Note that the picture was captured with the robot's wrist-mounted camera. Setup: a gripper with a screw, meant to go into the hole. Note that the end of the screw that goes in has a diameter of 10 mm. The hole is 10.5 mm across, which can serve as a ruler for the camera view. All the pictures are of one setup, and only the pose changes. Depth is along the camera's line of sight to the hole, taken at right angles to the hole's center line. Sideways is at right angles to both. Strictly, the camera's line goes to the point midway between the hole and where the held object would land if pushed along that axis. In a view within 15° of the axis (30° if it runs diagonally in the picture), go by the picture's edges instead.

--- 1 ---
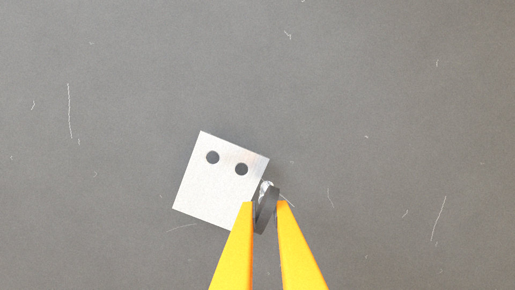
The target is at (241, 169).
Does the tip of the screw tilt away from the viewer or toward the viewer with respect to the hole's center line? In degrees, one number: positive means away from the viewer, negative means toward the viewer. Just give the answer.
-1
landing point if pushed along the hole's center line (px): (266, 181)

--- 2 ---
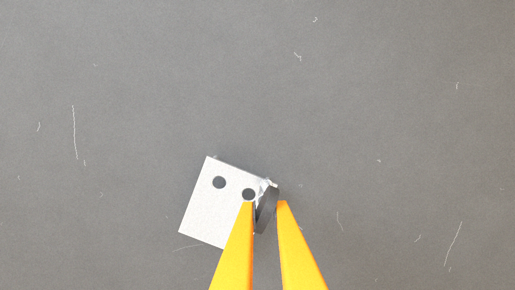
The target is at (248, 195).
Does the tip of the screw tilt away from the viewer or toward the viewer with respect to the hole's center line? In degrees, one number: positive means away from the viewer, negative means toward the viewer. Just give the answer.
-2
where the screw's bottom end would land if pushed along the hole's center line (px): (266, 184)

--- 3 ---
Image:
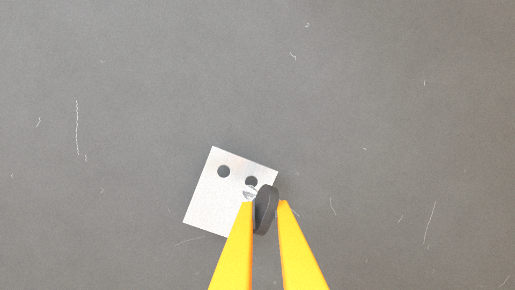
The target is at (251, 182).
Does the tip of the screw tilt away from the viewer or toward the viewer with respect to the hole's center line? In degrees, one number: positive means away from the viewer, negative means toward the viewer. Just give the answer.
+2
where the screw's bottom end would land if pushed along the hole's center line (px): (248, 182)

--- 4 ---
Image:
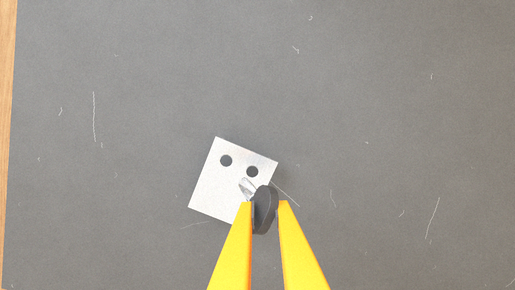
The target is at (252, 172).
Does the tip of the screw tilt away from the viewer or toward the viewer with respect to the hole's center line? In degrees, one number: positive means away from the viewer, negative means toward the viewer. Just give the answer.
-5
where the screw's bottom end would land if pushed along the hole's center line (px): (246, 170)

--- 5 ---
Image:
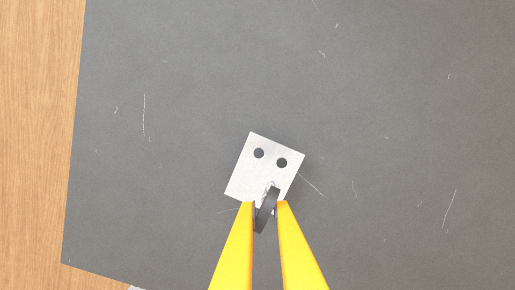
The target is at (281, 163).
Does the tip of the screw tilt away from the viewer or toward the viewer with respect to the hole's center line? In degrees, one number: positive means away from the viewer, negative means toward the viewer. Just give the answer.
0
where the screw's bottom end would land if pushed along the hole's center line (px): (272, 164)

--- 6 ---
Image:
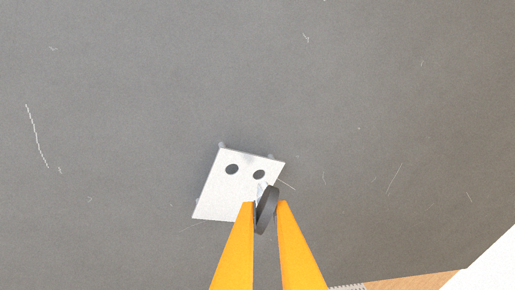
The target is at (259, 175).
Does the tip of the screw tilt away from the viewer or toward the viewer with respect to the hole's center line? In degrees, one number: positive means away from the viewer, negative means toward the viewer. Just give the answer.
+23
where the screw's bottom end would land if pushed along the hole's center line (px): (257, 173)
